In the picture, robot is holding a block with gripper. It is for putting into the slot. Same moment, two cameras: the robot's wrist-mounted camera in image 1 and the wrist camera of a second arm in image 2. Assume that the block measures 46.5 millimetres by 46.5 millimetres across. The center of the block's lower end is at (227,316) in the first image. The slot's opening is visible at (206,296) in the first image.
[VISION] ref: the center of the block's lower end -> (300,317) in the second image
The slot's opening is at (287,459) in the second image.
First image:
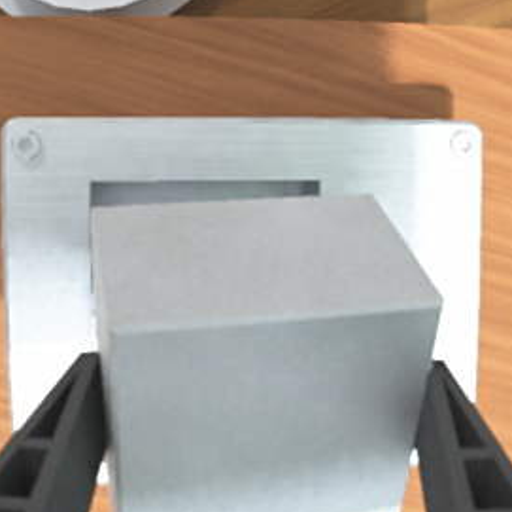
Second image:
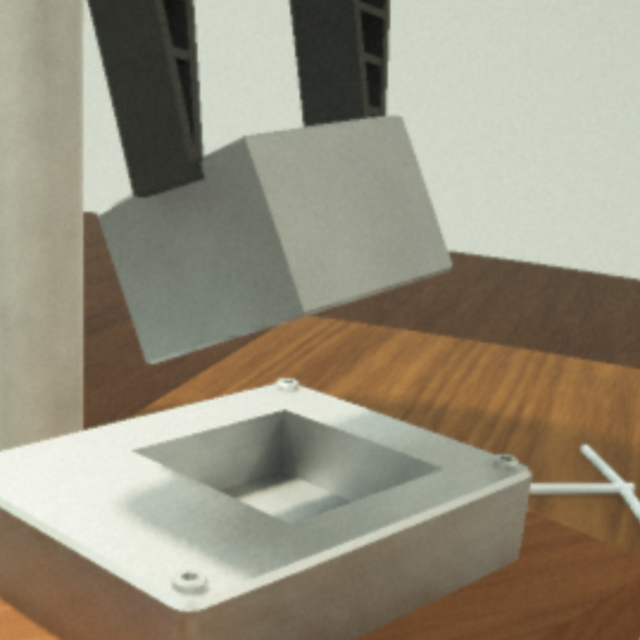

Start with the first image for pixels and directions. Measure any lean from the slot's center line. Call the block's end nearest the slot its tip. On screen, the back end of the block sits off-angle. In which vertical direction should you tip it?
Up
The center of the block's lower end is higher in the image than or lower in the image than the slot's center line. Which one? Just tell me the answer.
higher
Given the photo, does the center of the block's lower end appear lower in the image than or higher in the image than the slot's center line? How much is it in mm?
2 mm higher
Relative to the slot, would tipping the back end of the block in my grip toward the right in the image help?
No
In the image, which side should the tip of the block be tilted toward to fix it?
Right
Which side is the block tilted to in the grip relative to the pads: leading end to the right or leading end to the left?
left
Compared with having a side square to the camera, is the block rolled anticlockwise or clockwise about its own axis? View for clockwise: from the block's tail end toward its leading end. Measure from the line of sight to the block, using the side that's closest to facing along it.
clockwise
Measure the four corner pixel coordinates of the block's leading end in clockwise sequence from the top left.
(95,209), (365,195), (336,402), (103,425)
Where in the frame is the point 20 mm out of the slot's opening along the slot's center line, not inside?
(218,313)
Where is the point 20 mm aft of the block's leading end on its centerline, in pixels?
(253,389)
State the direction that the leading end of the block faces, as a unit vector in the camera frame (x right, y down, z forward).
[-0.26, -0.47, 0.84]
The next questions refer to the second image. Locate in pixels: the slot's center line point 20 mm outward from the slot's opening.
(293,368)
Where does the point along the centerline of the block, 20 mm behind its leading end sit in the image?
(269,223)
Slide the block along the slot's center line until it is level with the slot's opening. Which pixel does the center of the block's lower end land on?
(292,461)
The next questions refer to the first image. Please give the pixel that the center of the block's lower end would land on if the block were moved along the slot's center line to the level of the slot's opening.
(208,288)
